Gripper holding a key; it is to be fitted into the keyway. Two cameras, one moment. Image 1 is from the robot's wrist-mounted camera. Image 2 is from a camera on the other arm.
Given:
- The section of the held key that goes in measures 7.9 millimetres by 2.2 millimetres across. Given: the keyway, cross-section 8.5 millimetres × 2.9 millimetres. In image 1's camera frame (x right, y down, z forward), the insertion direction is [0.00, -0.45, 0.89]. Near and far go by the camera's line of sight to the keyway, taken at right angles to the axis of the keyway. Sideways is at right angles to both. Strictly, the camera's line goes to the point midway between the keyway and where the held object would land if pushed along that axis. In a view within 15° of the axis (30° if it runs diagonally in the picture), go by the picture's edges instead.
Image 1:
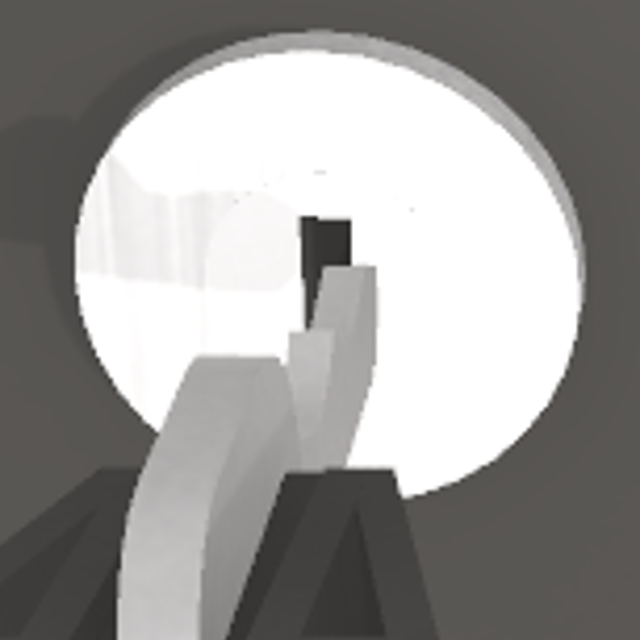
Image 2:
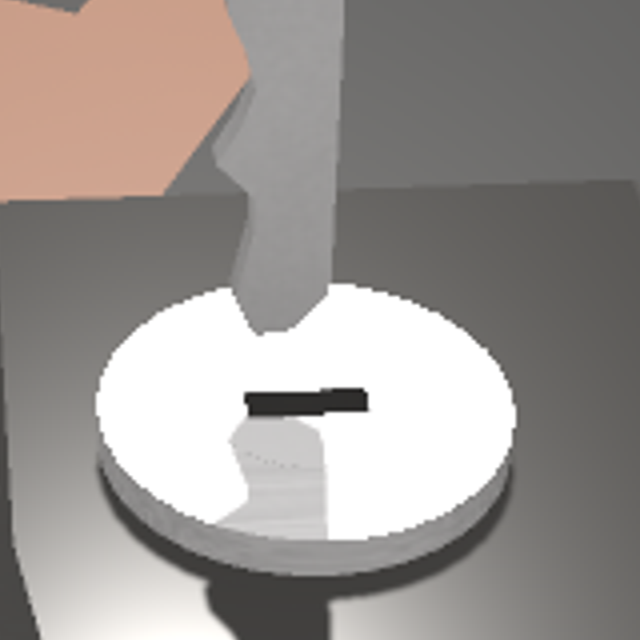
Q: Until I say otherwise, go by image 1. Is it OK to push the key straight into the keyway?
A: No. Turn the key 2° clockwise, as seen from its rear end. Shift the key 1.5 mm left and 3.2 mm to the far side. Then slide it straight in.
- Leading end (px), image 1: x=356, y=284
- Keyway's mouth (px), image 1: x=327, y=285
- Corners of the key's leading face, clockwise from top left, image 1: x=334, y=265, x=375, y=265, x=378, y=304, x=338, y=304
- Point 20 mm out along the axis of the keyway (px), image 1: x=264, y=453
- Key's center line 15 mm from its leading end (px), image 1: x=314, y=409
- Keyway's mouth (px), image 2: x=307, y=403
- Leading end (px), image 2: x=268, y=324
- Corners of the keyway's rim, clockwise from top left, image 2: x=242, y=393, x=365, y=387, x=371, y=413, x=247, y=419
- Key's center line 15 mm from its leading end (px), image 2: x=274, y=136
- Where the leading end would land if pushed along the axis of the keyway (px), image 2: x=266, y=382
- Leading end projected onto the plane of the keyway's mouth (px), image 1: x=370, y=247
